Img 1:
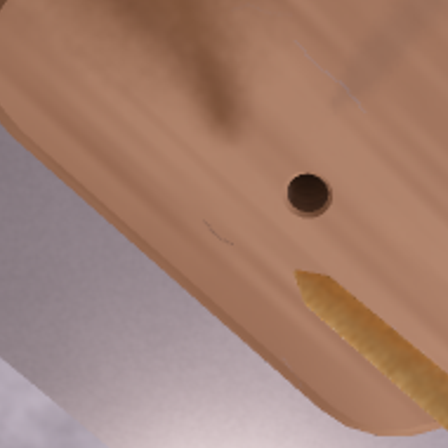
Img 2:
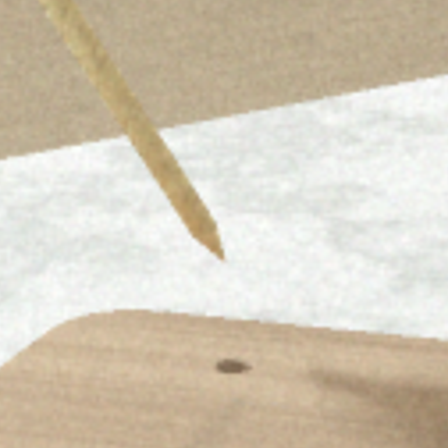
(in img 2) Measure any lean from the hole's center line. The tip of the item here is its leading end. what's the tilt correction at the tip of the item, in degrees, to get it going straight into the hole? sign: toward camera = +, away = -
+11°

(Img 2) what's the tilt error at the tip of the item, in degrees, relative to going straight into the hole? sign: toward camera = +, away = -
-11°

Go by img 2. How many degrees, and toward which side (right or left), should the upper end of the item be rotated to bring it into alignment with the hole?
27° to the right

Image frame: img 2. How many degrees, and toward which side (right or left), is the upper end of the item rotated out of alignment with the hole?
27° to the left

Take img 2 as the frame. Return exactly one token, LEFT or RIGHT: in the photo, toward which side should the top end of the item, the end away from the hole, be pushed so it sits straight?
RIGHT

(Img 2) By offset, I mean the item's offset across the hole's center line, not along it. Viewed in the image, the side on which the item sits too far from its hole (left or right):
Left

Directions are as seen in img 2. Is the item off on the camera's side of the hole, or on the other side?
the other side

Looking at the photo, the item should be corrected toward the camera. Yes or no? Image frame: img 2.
Yes
